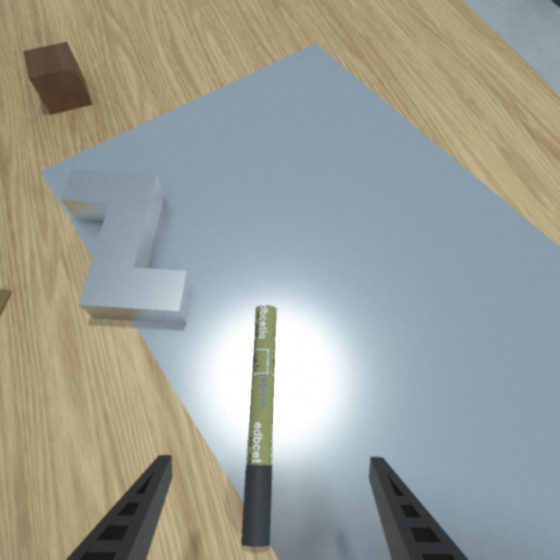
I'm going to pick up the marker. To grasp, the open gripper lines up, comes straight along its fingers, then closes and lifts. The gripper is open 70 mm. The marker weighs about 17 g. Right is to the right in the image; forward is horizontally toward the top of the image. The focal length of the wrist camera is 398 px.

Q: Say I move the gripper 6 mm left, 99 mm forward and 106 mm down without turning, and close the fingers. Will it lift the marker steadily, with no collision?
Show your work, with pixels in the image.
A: Open fingertips: (214, 313) and (313, 314)
Their height above the table: 8 mm
Way in: clear.
The fingers overlap it by 14 mm from their tips.
Width at the pads: 15 mm
Once gripped, the pads press on it head-on.
Weight: about 17 g
Center of mass: (261, 412)
The pads can hold that.
Answer: Yes.

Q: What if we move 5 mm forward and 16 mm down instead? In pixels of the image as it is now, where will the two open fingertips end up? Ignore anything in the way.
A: (182, 452) and (359, 453)
